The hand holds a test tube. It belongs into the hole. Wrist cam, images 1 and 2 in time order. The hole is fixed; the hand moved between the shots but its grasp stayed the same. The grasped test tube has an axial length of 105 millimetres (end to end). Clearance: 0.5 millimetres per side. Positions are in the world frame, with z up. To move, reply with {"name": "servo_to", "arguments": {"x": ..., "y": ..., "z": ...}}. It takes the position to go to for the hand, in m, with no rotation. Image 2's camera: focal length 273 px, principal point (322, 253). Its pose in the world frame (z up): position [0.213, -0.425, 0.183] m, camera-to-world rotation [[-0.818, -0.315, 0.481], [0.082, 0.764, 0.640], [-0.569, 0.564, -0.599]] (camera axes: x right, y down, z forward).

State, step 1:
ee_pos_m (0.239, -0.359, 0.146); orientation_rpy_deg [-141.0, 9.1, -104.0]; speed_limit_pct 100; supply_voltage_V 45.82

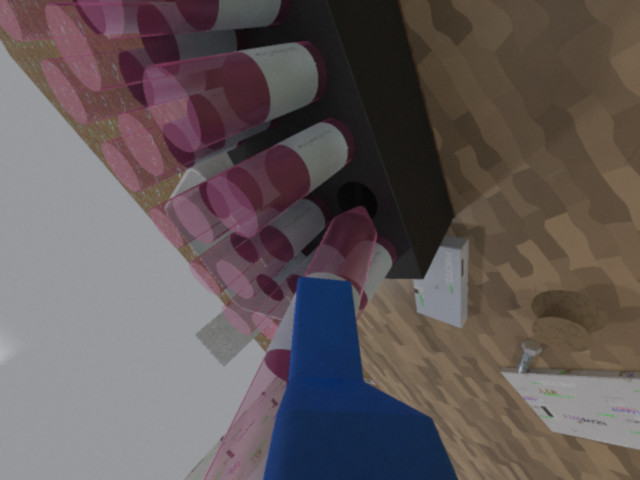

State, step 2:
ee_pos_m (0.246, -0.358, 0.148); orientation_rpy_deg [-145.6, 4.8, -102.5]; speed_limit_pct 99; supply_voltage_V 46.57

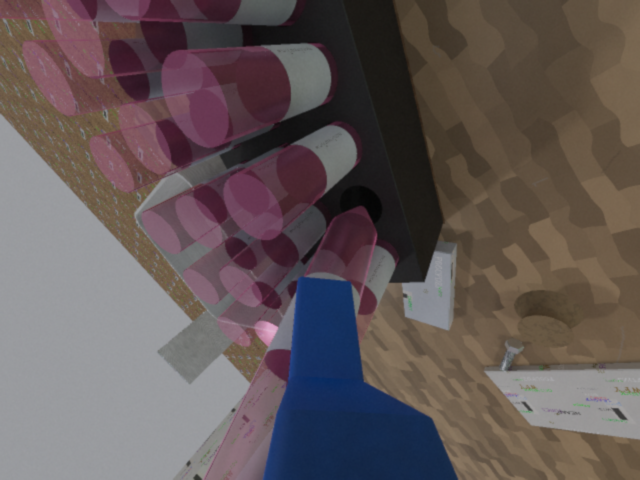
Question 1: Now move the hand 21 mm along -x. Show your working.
Now at (0.246, -0.358, 0.148)
Move by (-0.021, 0.000, 0.000)
x: 0.246 - 0.021 = 0.225
y: -0.358 + 0.000 = -0.358
z: 0.148 + 0.000 = 0.148
=> {"name": "servo_to", "arguments": {"x": 0.225, "y": -0.358, "z": 0.148}}
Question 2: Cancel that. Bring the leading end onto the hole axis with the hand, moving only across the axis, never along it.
{"name": "servo_to", "arguments": {"x": 0.247, "y": -0.359, "z": 0.148}}
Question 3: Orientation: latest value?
[-145.6, 4.8, -102.5]
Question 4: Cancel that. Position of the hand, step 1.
(0.239, -0.359, 0.146)
